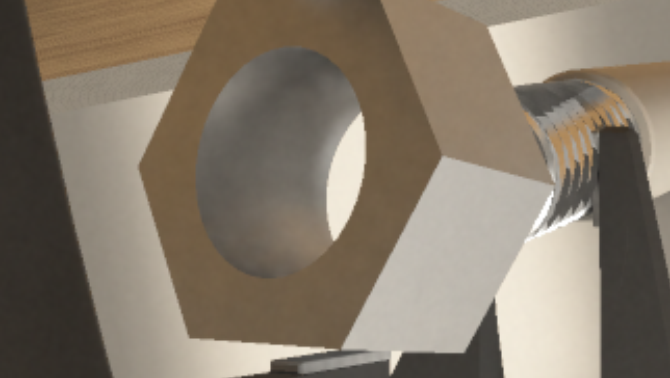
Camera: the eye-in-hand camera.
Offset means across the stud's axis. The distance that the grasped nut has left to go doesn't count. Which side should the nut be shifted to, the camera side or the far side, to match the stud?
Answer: The far side, 3.5 mm.
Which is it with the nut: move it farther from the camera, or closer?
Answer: Move it farther from the camera, 3.5 mm.
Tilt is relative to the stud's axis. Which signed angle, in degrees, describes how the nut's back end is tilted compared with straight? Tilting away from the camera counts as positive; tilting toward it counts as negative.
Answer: +7°
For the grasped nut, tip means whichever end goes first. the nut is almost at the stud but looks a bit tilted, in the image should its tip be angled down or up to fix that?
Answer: its tip should be angled up.
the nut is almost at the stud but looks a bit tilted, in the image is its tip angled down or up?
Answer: its tip is angled down.
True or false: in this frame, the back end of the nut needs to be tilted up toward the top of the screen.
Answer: False
